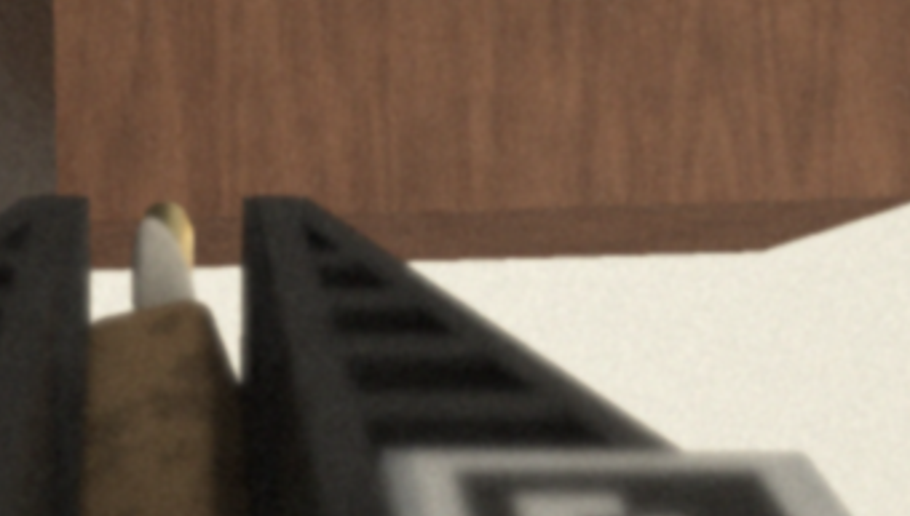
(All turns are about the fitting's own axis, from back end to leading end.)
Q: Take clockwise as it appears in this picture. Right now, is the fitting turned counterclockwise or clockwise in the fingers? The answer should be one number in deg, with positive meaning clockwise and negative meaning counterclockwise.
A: -16
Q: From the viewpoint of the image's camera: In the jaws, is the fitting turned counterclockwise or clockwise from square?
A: counterclockwise
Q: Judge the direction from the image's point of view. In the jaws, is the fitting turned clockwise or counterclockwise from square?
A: counterclockwise
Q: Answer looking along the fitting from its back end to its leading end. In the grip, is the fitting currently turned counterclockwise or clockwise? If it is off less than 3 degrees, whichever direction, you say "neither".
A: counterclockwise
